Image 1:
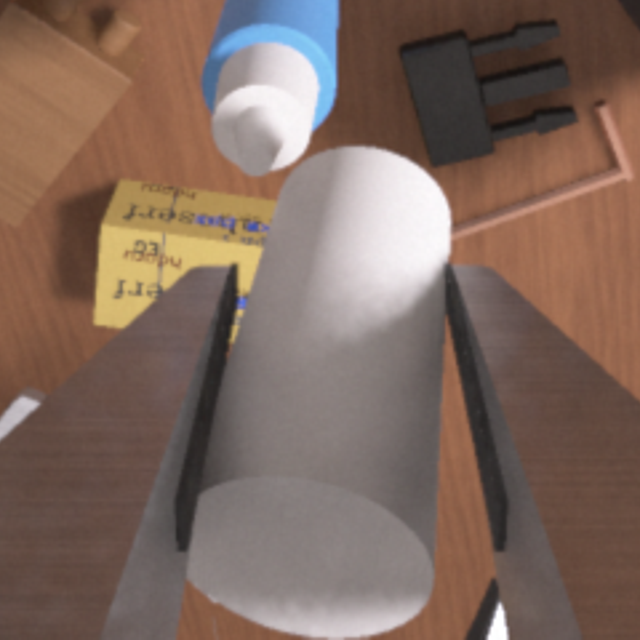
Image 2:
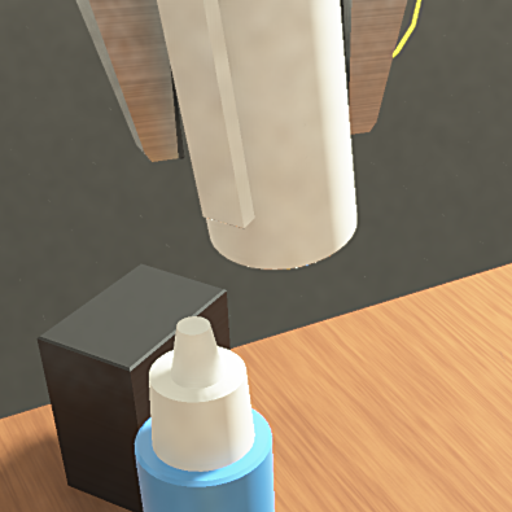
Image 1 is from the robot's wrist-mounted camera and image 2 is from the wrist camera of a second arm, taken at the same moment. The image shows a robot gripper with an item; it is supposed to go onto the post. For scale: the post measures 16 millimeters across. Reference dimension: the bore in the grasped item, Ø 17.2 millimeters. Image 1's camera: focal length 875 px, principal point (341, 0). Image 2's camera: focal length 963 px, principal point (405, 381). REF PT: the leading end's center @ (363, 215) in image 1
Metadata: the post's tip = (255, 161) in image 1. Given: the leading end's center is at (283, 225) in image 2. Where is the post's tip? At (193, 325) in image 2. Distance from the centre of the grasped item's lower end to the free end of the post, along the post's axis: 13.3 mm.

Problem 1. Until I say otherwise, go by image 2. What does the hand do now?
Swing the item's rear end 6° right and 7° to the far side, pivoting on its leading end. Shift the item 13.6 mm left and 5.0 mm to the near side. Then guide it straight on.
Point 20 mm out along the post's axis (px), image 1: (239, 256)
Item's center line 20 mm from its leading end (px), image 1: (340, 346)
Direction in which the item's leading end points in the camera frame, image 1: [0.14, -0.45, 0.88]
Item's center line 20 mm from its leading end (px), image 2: (265, 97)
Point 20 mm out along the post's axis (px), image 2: (182, 200)
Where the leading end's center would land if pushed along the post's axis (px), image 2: (285, 303)
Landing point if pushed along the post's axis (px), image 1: (361, 156)
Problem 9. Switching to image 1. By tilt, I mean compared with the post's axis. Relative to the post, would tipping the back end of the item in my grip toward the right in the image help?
Yes
